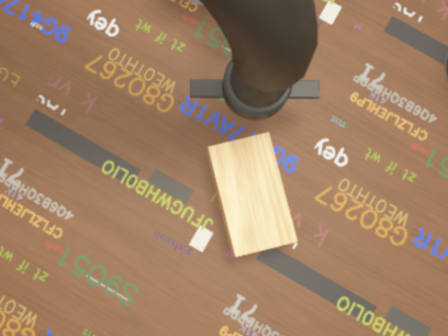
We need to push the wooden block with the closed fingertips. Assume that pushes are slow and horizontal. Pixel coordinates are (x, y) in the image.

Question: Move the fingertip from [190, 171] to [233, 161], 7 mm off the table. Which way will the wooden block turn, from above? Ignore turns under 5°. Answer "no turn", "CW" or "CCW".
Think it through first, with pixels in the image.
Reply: In the image, it goes mostly right.
The center of mass is at [249, 195].
The push's line passes above the center of mass.
Pushing right, above the center of mass, turns it clockwise.
Answer: CW
